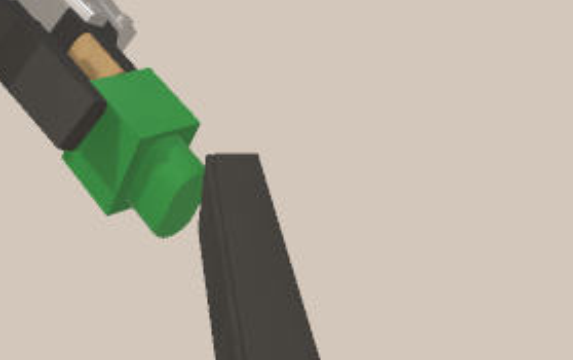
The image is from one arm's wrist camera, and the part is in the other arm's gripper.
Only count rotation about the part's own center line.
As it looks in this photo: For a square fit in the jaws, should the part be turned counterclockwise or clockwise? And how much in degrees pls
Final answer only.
25° clockwise
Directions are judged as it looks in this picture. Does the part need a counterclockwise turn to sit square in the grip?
No
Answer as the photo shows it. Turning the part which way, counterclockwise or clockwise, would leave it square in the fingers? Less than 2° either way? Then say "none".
Clockwise
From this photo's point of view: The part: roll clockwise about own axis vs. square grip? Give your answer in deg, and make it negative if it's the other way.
-25
